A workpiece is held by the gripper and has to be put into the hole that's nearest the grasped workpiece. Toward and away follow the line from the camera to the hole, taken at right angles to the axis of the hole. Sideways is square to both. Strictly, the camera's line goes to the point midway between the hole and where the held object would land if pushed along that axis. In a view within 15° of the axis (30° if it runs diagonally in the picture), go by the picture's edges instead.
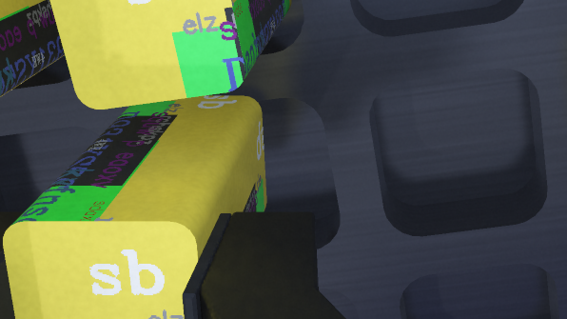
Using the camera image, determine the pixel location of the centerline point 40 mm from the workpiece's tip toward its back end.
[118, 289]
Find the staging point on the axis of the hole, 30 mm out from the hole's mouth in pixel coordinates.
[210, 275]
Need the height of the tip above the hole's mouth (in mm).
2.7 mm
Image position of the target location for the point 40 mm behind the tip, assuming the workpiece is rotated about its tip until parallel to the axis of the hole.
[118, 288]
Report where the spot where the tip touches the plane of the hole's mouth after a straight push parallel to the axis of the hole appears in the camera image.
[203, 151]
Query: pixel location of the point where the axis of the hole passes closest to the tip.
[247, 189]
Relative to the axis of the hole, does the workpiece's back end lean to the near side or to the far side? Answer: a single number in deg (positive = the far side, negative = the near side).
0
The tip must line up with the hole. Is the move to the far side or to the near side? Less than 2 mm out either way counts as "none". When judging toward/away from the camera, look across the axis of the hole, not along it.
none
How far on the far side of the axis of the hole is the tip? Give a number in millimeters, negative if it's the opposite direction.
-1.3
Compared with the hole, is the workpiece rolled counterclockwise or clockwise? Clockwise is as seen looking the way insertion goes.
clockwise
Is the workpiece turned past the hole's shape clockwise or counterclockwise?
clockwise
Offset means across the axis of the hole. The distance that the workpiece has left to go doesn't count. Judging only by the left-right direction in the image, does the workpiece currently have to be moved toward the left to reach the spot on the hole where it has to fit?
No
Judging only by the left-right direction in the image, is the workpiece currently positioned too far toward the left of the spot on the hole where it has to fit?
Yes
